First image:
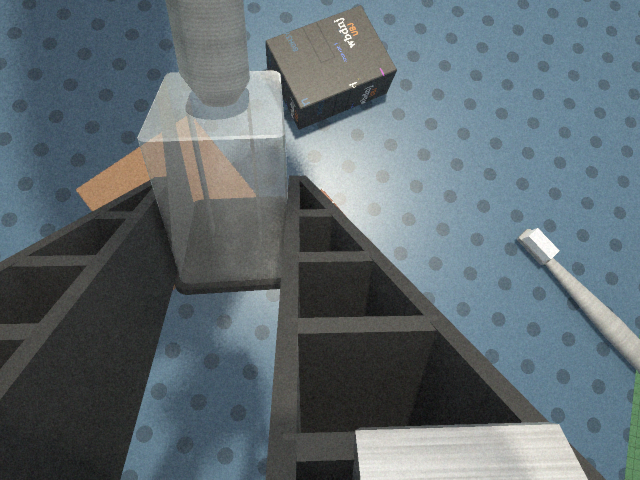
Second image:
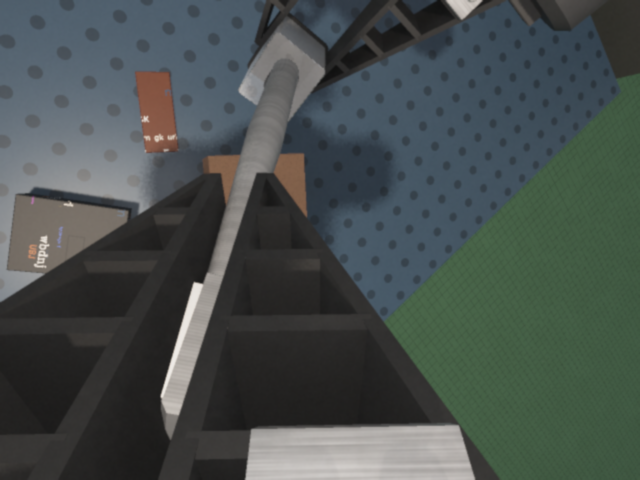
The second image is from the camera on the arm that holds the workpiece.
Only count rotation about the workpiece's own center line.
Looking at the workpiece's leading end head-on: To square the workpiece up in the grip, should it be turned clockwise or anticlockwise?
Clockwise

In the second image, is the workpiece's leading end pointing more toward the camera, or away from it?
Away

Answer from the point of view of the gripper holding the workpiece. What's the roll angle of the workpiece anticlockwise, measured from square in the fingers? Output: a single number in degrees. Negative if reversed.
-15

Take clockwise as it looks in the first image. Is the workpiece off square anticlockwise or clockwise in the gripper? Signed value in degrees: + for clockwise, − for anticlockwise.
+15
